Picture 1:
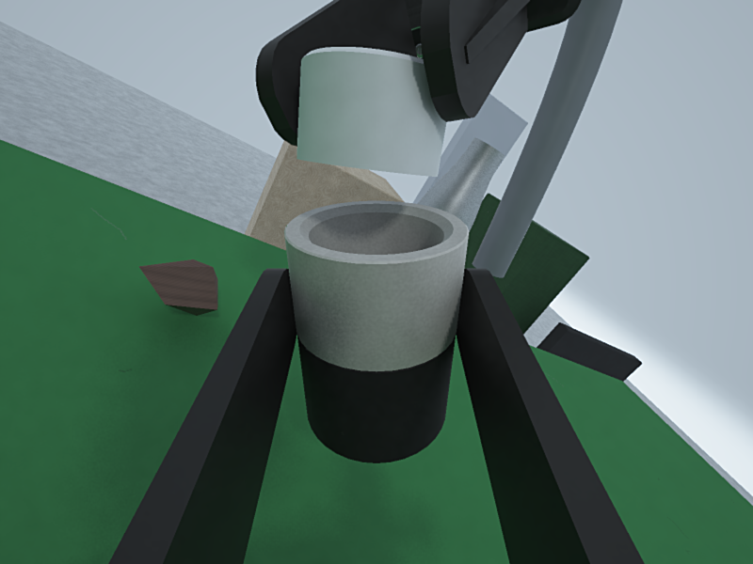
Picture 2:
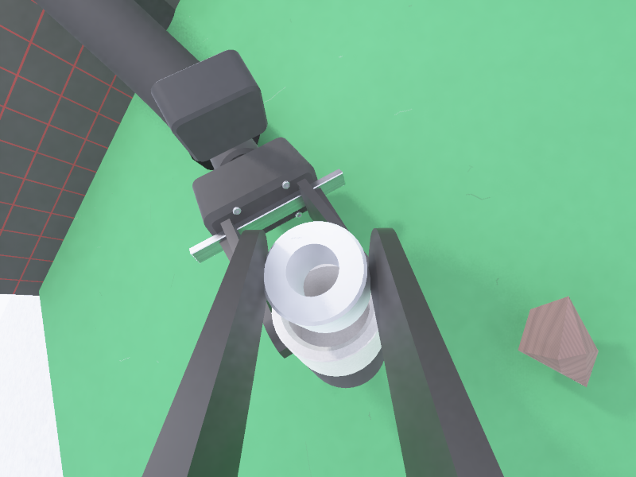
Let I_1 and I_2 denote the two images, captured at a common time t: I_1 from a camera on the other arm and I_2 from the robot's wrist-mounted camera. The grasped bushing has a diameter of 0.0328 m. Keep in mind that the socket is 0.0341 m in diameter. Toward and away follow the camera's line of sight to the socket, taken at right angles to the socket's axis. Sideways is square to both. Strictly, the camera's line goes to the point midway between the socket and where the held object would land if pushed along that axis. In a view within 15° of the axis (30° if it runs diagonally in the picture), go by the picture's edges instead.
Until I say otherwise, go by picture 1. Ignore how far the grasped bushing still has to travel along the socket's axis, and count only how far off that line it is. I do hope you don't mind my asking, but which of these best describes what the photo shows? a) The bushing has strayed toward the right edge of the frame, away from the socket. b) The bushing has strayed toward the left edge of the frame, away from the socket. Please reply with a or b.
b
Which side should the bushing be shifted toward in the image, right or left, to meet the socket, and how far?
Right, 2.0 mm
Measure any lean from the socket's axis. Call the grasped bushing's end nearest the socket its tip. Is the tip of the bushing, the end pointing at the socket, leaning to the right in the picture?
No
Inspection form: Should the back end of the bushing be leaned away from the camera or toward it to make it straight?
The back end should be leaned 9° toward the camera.
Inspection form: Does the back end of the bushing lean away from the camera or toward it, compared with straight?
The back end leans 9° away from the camera.
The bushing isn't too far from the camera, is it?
Yes, it is.
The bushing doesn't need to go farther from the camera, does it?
No, it doesn't.
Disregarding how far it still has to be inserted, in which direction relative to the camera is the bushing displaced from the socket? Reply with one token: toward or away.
away
